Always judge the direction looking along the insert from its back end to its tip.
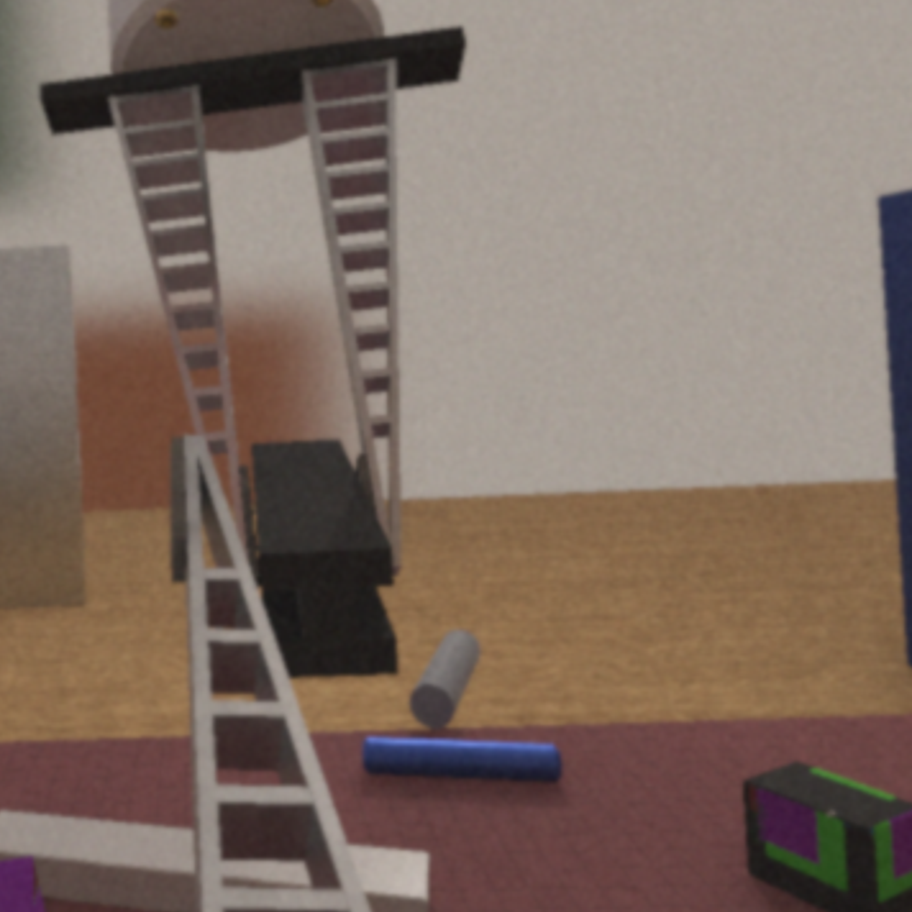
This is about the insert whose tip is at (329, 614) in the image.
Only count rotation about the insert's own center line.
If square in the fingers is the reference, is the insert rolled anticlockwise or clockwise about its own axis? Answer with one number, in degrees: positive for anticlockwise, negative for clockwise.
3
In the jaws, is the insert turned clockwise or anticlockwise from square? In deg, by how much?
Anticlockwise, 3°
